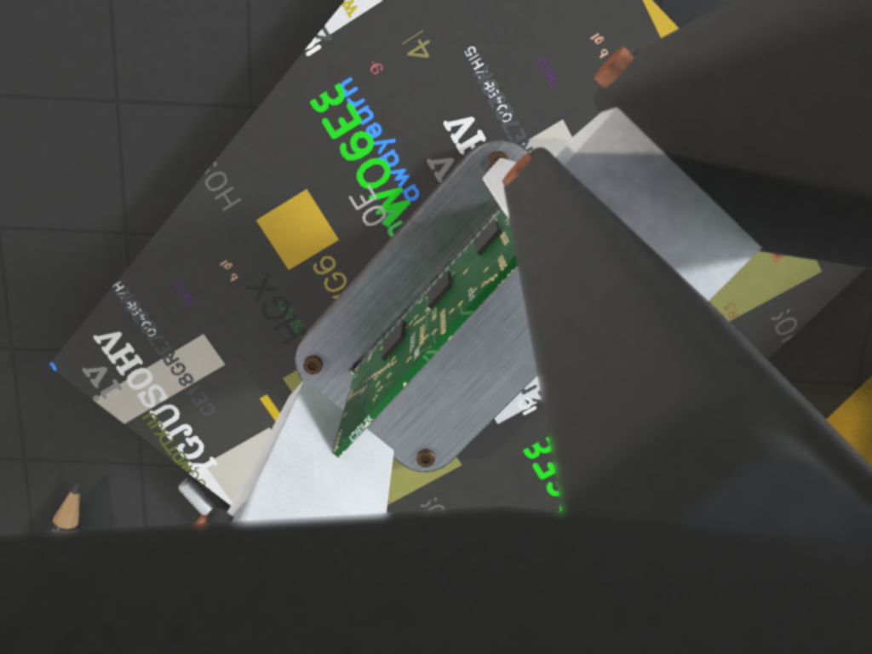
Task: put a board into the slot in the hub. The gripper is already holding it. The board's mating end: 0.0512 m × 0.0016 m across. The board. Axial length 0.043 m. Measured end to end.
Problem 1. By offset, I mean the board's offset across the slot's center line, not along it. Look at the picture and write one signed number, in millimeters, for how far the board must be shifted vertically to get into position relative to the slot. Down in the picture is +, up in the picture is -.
+1.2 mm

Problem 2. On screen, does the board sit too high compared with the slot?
Yes

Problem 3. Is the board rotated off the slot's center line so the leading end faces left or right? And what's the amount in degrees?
0 degrees

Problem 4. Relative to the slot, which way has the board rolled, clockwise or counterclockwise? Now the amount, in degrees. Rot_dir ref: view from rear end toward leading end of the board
Counterclockwise, 1 degree

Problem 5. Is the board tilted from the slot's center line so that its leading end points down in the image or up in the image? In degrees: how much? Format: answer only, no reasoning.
Up, 1 degree

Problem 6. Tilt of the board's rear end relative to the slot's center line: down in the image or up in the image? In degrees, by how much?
Down, 1 degree
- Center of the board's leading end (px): (432, 287)
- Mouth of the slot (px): (429, 291)
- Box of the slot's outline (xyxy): [349, 199, 515, 376]
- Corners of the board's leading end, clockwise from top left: (507, 199), (513, 204), (362, 370), (357, 365)
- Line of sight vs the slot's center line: 13 degrees
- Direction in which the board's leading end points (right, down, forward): [0.00, -0.29, 0.96]
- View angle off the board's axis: 14 degrees
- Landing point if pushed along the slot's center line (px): (432, 285)
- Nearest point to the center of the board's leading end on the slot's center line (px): (429, 293)
